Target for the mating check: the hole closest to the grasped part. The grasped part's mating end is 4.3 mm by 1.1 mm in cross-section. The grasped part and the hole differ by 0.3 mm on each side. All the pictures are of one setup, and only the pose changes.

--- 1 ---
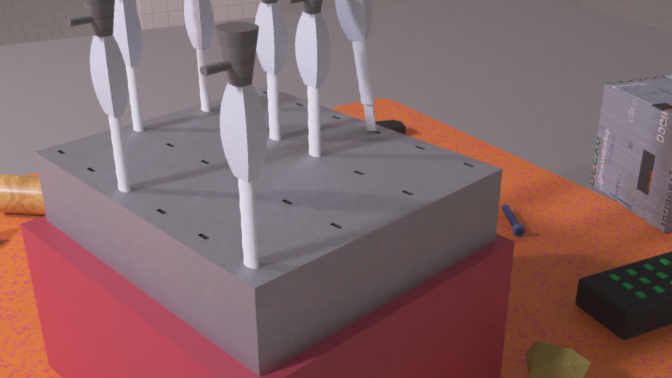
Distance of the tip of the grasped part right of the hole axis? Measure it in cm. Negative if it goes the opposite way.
-0.19
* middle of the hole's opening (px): (376, 131)
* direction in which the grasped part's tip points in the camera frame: [0.15, 0.82, 0.56]

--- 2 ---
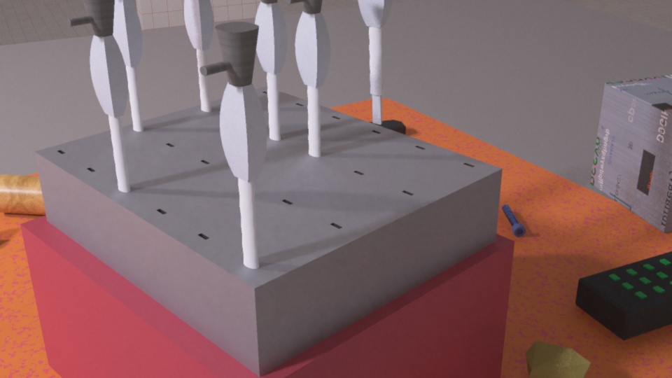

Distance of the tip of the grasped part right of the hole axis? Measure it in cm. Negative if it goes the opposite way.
0.04
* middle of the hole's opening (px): (376, 131)
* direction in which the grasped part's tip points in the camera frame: [0.04, 0.89, 0.46]

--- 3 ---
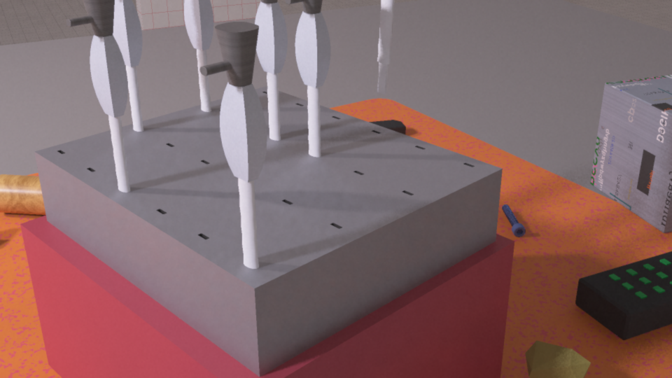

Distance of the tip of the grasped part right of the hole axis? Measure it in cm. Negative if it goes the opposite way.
0.21
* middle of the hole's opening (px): (376, 131)
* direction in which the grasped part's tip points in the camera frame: [-0.03, 0.87, 0.50]

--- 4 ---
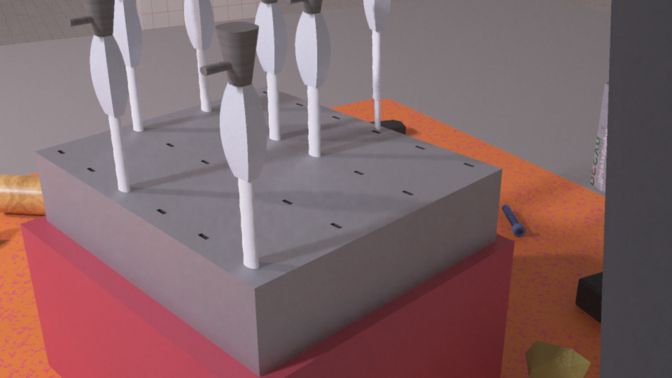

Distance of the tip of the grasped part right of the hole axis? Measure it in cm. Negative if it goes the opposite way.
0.06
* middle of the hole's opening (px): (376, 131)
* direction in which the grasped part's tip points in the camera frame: [0.03, 0.91, 0.40]

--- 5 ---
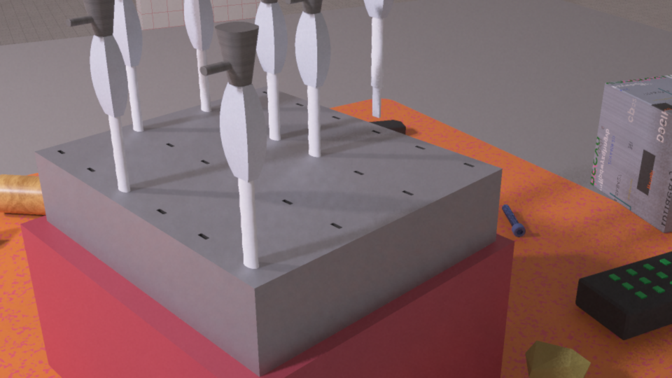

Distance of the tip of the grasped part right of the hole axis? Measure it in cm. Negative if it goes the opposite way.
0.00
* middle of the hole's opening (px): (376, 131)
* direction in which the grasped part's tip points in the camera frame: [0.01, 0.90, 0.43]

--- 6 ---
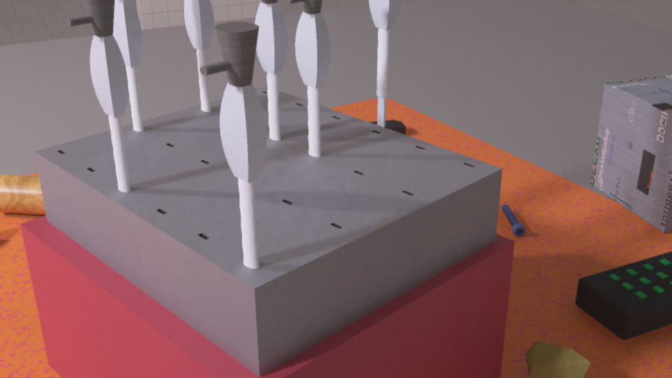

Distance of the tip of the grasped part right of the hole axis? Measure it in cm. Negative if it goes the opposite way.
0.22
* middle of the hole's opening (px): (376, 131)
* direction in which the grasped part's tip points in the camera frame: [0.00, 0.90, 0.43]

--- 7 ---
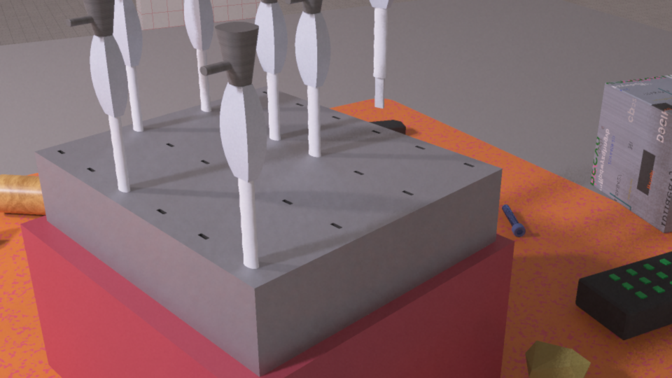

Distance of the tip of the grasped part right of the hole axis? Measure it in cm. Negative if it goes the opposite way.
0.13
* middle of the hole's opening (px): (376, 131)
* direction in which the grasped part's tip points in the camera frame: [0.01, 0.90, 0.43]

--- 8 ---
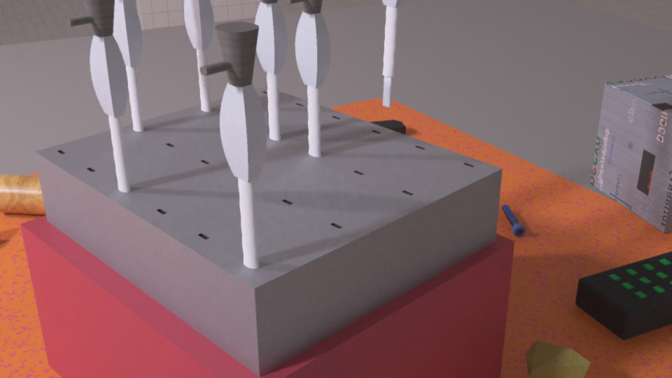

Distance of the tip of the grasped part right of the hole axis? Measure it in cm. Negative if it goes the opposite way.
0.45
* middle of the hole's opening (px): (376, 131)
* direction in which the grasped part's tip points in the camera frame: [-0.03, 0.93, 0.38]
